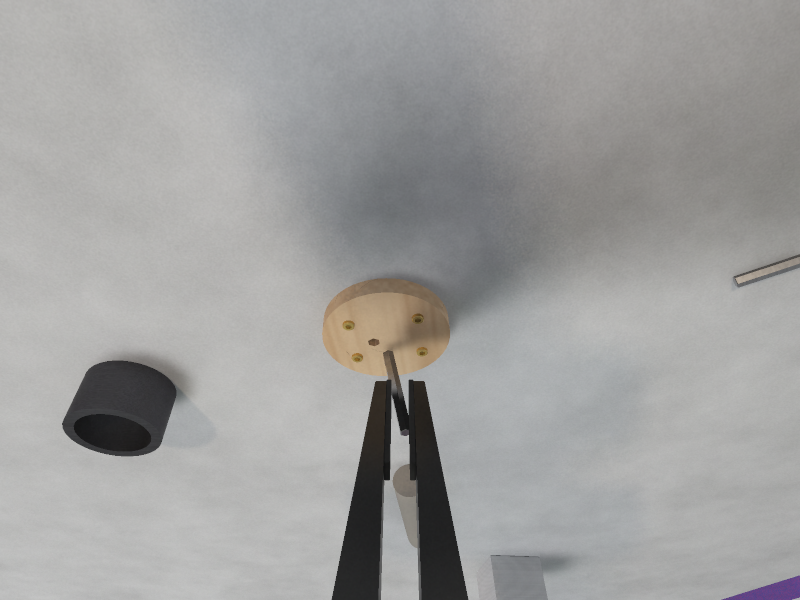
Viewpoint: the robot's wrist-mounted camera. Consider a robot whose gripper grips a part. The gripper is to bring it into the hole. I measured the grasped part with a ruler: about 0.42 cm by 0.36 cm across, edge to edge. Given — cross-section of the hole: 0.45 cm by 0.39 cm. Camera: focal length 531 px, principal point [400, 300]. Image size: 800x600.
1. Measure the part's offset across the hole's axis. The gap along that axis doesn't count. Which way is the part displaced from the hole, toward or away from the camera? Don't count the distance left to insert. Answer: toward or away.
away

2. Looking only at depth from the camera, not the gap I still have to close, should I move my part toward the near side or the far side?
Toward the near side.

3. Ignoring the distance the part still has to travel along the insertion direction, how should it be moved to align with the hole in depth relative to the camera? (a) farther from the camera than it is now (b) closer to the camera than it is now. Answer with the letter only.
b

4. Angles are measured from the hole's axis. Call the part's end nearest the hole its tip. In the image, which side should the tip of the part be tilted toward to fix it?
Right

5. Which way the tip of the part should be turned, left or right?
It should be turned to the right.

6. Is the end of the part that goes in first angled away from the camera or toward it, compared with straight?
away

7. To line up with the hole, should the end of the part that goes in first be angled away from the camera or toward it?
toward

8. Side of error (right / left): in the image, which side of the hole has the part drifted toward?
Right
